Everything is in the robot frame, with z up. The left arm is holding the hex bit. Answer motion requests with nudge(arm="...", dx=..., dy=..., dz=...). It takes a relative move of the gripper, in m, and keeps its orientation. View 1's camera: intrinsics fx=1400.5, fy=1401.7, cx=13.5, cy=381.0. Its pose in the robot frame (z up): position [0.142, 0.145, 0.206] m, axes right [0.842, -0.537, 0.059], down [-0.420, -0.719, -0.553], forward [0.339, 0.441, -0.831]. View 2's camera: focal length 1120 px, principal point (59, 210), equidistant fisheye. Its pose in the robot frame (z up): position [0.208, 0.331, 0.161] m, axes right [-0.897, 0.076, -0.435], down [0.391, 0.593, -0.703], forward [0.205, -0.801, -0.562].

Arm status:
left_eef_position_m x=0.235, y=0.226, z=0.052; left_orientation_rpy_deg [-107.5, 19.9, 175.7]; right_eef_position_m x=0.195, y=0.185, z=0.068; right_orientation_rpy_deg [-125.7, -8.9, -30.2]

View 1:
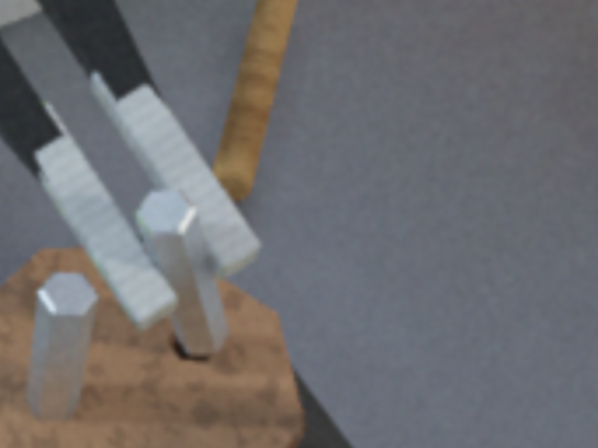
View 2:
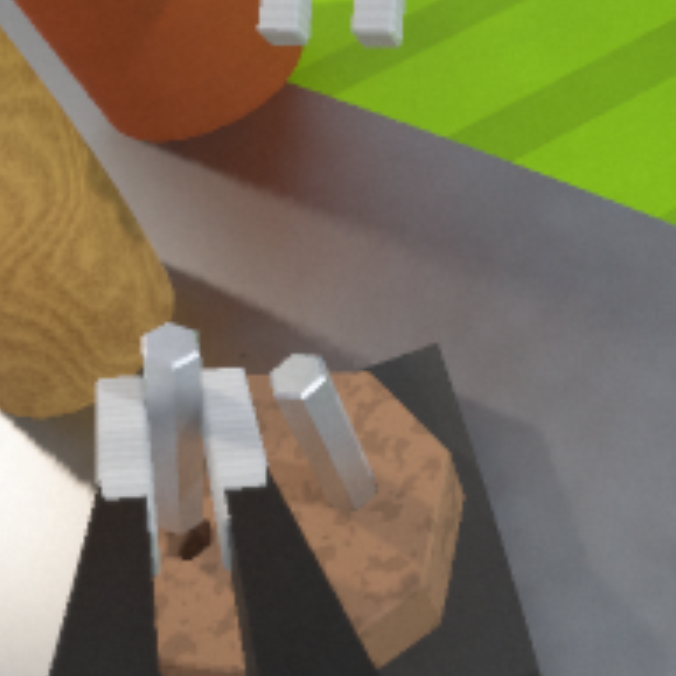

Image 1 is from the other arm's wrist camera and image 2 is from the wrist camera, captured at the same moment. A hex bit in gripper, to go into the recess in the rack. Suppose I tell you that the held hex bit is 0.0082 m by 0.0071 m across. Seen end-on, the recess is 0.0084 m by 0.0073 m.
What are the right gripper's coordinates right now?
x=0.195, y=0.185, z=0.068
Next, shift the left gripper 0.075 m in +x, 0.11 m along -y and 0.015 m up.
nudge(arm="left", dx=0.075, dy=-0.110, dz=0.015)
